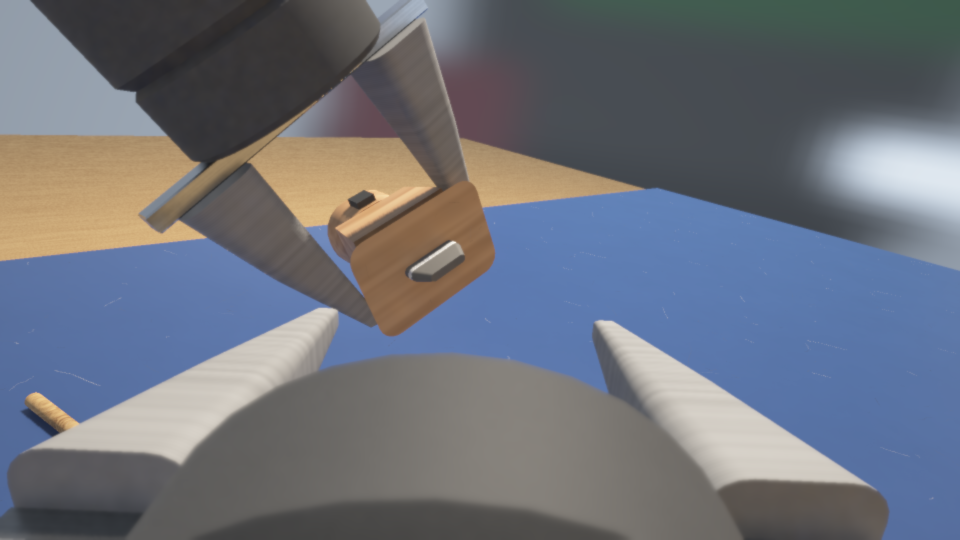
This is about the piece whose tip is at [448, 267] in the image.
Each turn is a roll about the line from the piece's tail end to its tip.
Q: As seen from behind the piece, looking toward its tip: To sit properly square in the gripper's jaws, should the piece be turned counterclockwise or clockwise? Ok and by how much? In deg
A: Clockwise, 12°
